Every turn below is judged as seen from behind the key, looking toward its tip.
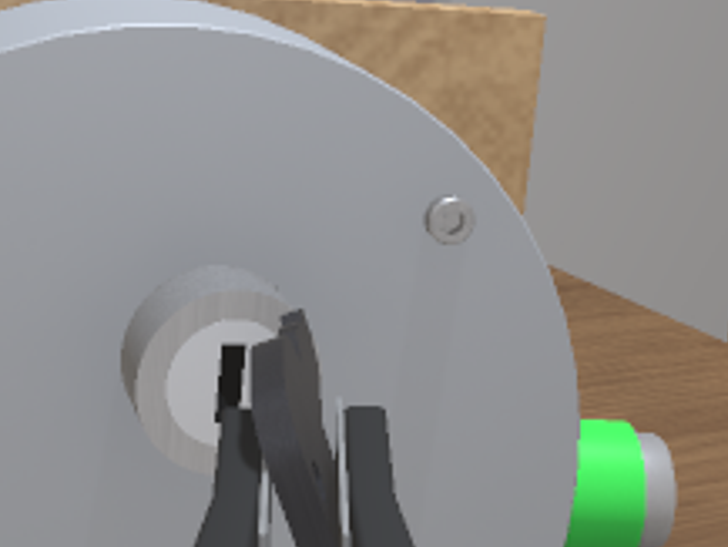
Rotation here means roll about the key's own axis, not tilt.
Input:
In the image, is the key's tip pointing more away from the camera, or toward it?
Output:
Away
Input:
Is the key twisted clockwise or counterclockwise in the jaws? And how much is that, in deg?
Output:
18 degrees counterclockwise
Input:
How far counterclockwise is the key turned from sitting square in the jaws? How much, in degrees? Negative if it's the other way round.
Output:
18
